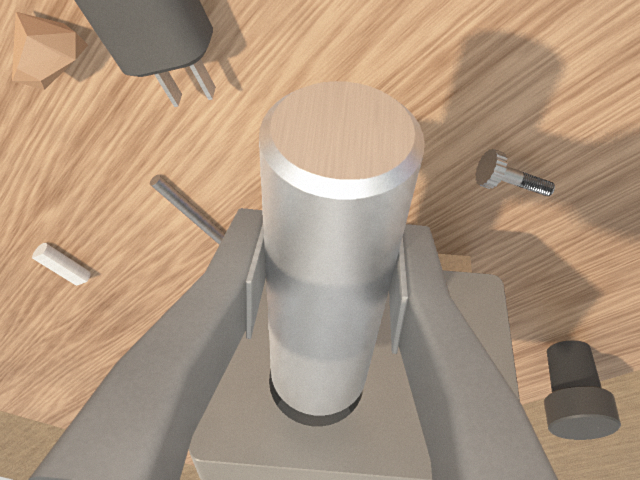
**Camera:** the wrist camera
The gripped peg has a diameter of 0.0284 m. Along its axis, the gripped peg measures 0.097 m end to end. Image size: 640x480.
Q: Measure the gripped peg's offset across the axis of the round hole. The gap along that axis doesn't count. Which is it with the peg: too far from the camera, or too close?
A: Too close to the camera, 5 mm.
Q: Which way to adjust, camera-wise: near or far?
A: Far.
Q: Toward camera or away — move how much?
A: 5 mm away from the camera.
